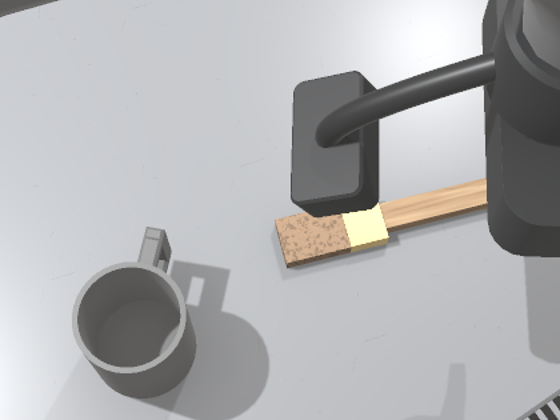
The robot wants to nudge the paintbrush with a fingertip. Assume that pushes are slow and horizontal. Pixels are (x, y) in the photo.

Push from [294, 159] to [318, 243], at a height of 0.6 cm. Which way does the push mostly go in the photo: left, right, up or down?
down

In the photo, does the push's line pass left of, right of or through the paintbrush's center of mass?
Left of it

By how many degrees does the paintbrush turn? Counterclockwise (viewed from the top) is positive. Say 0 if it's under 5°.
20
